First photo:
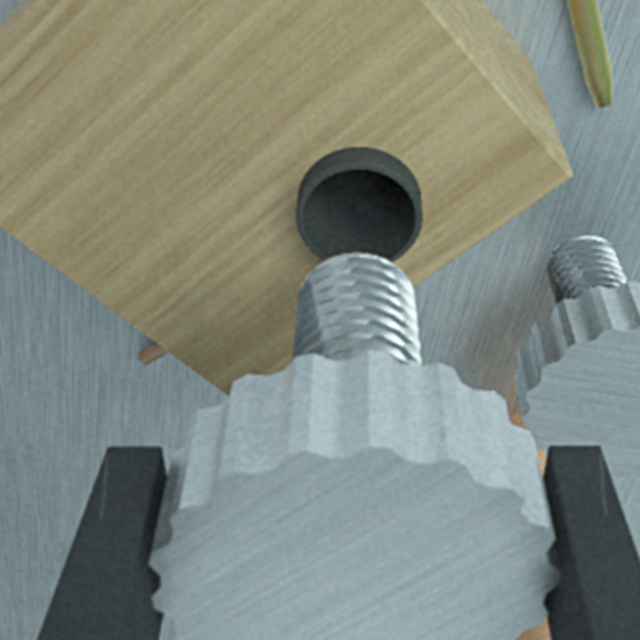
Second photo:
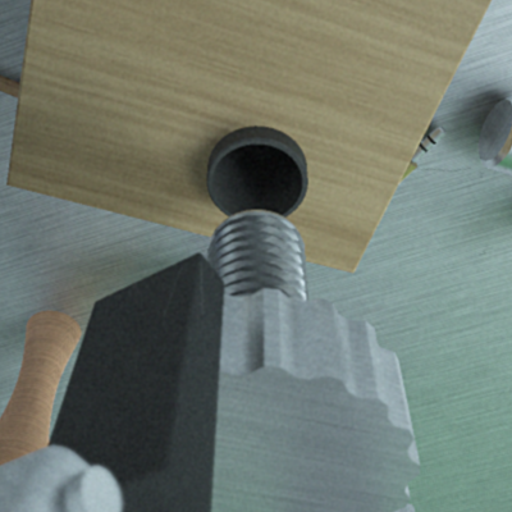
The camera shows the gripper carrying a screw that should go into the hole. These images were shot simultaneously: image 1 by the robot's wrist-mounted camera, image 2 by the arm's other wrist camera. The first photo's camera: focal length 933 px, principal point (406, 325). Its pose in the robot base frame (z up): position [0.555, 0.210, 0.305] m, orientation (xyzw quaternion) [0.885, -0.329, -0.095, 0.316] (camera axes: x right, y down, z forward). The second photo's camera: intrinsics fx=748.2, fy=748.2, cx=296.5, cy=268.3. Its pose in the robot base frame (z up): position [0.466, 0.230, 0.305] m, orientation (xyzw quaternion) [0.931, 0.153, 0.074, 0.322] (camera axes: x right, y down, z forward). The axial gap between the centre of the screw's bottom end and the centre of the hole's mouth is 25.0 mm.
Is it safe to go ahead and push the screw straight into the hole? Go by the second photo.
Yes. It's lined up and straight, so slide it straight in.
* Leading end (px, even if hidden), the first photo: (357, 299)
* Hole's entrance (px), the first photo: (359, 219)
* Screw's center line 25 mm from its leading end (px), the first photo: (357, 403)
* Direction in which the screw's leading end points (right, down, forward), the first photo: [-0.04, -0.62, 0.78]
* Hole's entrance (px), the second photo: (257, 183)
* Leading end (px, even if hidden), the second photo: (256, 247)
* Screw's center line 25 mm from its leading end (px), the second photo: (256, 330)
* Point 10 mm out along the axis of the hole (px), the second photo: (257, 208)
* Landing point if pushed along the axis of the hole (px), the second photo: (256, 182)
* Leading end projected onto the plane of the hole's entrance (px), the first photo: (357, 219)
